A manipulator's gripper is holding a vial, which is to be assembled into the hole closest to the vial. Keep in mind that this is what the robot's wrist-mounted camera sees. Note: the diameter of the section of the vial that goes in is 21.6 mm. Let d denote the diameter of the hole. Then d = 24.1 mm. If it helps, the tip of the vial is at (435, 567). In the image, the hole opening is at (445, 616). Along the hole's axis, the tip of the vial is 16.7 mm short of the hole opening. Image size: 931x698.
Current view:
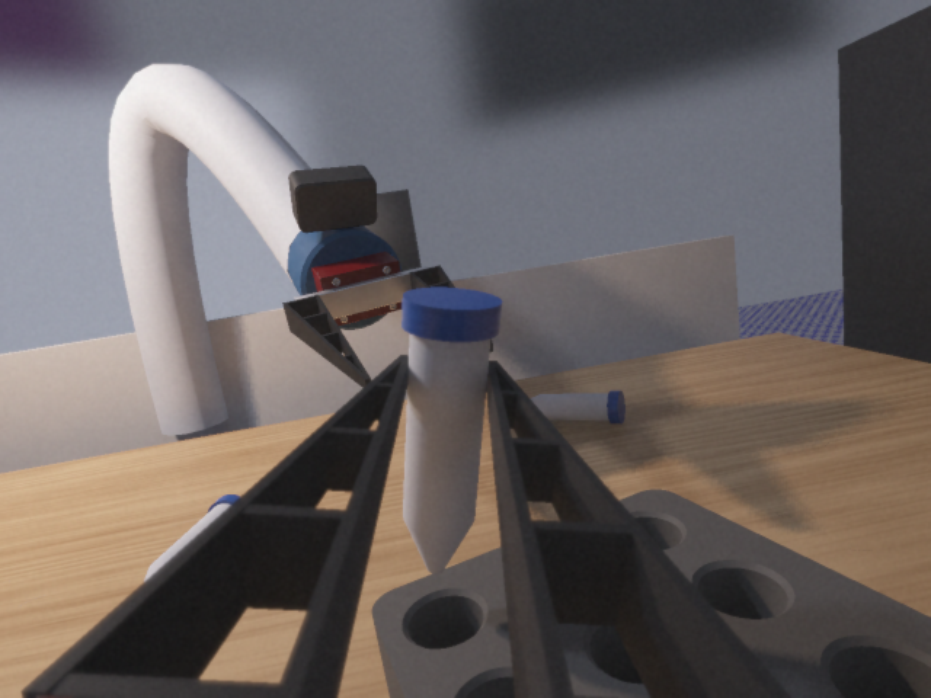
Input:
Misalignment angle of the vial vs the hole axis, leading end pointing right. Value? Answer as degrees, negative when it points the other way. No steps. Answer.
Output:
-11
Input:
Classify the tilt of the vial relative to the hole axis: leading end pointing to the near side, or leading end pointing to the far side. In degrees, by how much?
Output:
Far side, 9 degrees
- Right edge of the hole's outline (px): (482, 607)
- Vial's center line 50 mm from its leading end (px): (445, 420)
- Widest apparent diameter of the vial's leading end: 17 px
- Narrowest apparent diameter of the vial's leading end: 12 px
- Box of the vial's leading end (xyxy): [427, 561, 444, 573]
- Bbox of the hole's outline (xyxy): [407, 591, 482, 644]
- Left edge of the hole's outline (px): (407, 625)
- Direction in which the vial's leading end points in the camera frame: [-0.07, 0.95, 0.31]
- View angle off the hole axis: 53 degrees
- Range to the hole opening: 18.7 cm
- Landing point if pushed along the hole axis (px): (444, 615)
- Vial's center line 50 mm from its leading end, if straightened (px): (407, 414)
